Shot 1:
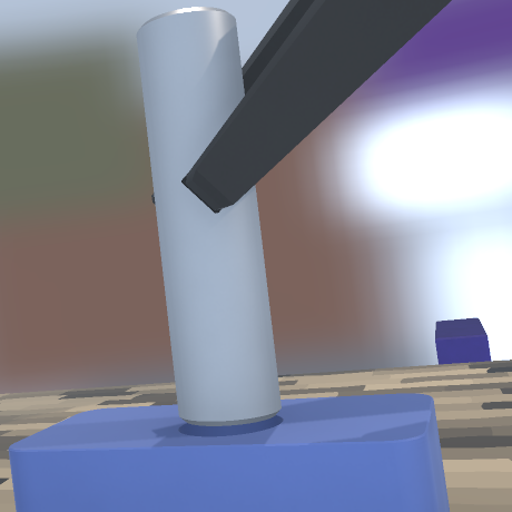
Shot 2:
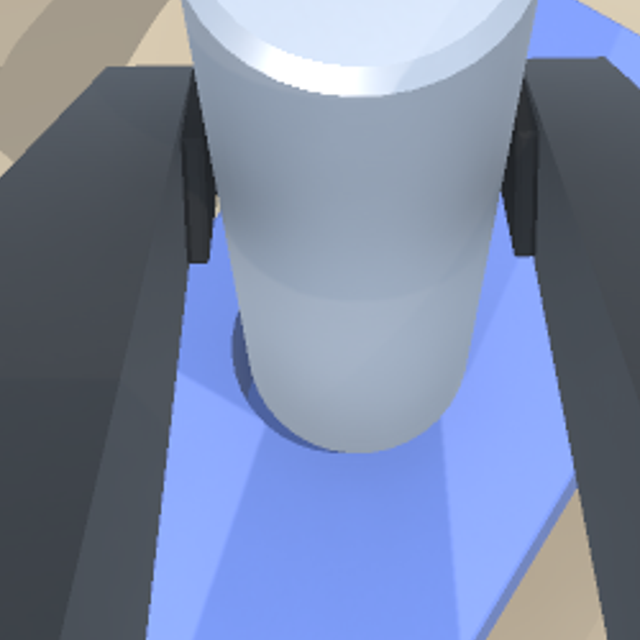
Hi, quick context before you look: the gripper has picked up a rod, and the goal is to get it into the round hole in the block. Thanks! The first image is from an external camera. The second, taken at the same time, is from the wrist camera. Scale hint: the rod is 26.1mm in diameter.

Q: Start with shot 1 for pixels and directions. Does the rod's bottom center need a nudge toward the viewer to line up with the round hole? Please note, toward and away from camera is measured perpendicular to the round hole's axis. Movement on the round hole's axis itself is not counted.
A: Yes
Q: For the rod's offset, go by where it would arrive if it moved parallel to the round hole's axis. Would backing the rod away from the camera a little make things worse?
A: Yes
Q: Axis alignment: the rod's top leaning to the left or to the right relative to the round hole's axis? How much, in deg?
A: 1° right
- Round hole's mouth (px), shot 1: [230, 424]
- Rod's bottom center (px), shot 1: [230, 416]
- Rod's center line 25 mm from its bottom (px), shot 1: [219, 319]
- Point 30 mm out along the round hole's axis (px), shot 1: [214, 306]
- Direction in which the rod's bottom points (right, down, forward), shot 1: [0.11, 0.99, -0.04]
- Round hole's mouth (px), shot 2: [341, 343]
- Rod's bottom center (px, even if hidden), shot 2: [358, 346]
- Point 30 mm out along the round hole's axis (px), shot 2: [340, 255]
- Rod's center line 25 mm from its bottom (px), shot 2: [358, 279]
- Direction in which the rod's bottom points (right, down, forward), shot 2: [-0.01, 0.45, 0.89]
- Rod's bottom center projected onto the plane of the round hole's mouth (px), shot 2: [358, 350]
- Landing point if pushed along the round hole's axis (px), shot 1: [231, 422]
